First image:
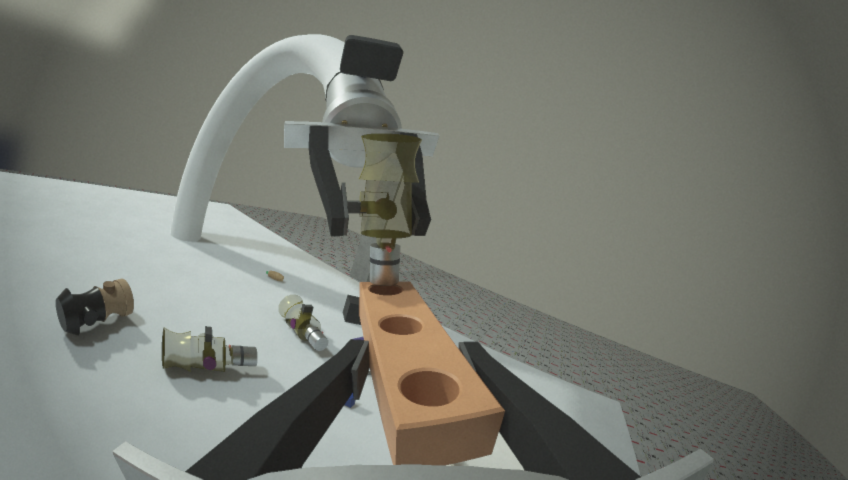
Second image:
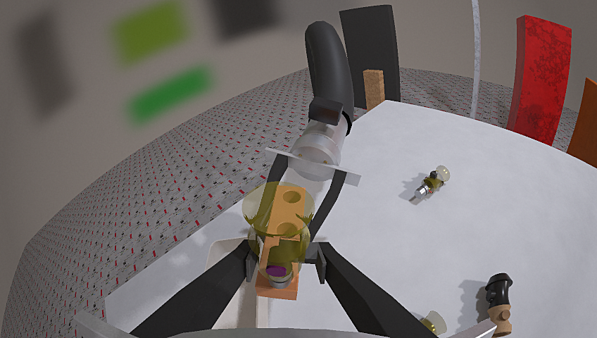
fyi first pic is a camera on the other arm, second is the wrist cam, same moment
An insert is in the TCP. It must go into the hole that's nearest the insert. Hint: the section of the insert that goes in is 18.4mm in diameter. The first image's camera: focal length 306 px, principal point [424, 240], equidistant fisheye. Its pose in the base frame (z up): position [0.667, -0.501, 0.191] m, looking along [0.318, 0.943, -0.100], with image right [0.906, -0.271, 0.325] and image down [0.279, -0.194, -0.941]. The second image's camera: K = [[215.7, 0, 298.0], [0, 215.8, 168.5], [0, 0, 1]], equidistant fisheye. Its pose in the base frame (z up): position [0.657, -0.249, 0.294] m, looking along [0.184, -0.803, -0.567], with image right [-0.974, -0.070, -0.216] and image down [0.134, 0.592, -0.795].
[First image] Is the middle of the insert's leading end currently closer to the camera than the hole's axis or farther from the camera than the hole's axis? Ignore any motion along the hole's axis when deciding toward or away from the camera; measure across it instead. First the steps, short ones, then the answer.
The first image: leading end at [384, 281], hole at [385, 288]
The second image: leading end at [279, 279], hole at [280, 273]
Let g be the gap along the axis, d the offset away from the first image's camera, and s the offset to the right in the first image
s ≈ -1.1 mm
In the first image it looks 4.6 mm out along the axis: 0.94 g + 0.35 d = 4.6
In the second image it looks -4.5 mm out along the axis: 0.43 g - 0.86 d + 0.27 s = -4.5
Solving: g = 2.6 mm, d = 6.2 mm
So: farther
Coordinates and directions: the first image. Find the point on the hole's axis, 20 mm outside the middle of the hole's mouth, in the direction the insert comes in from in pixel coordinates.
[386, 257]
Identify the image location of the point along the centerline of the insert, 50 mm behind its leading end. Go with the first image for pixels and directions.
[387, 200]
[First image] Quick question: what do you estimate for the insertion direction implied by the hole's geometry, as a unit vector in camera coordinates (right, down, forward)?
[-0.07, 0.98, 0.19]
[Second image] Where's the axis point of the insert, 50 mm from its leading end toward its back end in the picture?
[279, 246]
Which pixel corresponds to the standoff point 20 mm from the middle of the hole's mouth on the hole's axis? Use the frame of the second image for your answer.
[280, 262]
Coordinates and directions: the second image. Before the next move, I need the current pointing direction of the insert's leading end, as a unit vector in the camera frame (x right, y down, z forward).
[-0.06, 0.80, 0.59]
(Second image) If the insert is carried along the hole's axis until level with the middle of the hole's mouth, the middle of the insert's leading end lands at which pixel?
[280, 280]
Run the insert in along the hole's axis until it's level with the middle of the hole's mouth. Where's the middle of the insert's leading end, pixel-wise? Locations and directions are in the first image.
[383, 285]
